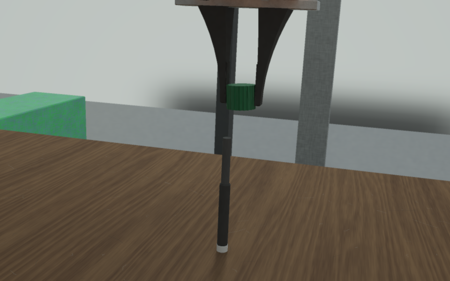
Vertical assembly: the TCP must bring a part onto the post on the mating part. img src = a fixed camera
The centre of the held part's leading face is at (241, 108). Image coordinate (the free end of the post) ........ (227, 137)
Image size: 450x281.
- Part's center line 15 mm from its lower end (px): (241, 87)
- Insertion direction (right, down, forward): [-0.04, 0.97, 0.24]
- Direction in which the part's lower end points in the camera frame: [0.01, 0.98, 0.21]
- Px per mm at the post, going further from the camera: 0.3
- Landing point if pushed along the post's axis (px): (239, 137)

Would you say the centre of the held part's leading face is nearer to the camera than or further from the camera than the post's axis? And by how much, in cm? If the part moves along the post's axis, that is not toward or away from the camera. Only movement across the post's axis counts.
Unclear from this view: probably between 0.4 cm nearer and 0.9 cm further. A closer look or another angle would help.

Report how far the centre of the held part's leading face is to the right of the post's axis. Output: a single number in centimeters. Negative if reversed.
0.9

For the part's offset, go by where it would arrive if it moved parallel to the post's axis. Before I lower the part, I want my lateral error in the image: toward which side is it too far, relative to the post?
The right.
